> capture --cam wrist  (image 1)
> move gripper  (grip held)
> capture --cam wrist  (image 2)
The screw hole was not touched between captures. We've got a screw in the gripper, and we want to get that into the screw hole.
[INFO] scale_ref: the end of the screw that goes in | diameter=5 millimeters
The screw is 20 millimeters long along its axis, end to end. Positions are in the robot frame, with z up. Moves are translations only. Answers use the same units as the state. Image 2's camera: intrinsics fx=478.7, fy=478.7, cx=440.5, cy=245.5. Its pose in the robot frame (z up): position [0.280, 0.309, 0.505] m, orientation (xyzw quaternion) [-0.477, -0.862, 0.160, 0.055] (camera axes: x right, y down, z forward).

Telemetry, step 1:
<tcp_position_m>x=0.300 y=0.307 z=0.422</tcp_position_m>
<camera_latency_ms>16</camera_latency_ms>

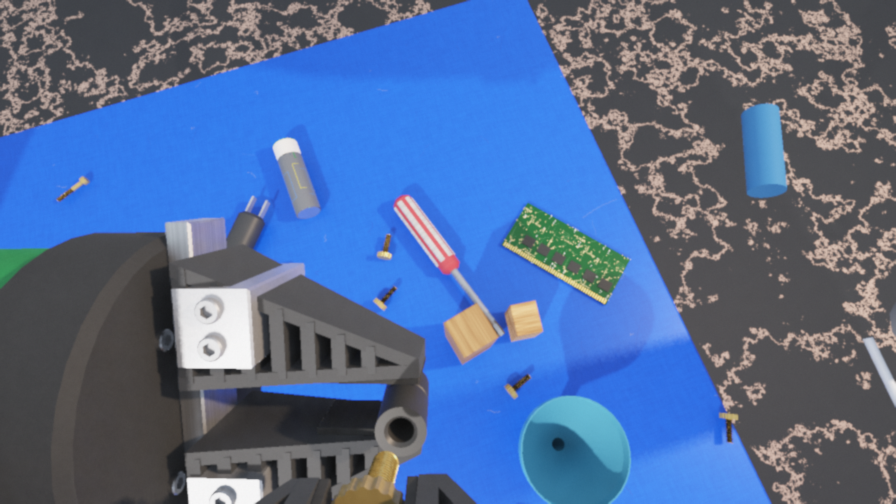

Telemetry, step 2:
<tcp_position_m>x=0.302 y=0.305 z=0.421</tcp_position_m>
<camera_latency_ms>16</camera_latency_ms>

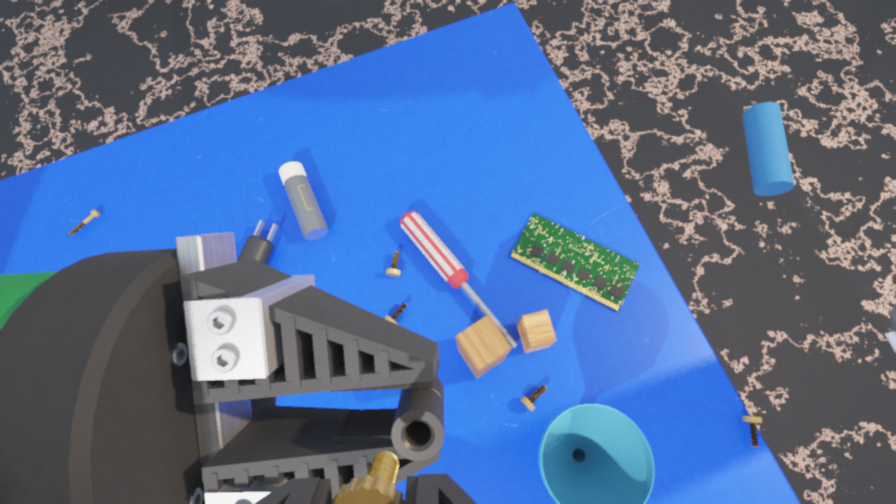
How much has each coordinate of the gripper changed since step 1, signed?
x=0.002 y=-0.002 z=-0.001
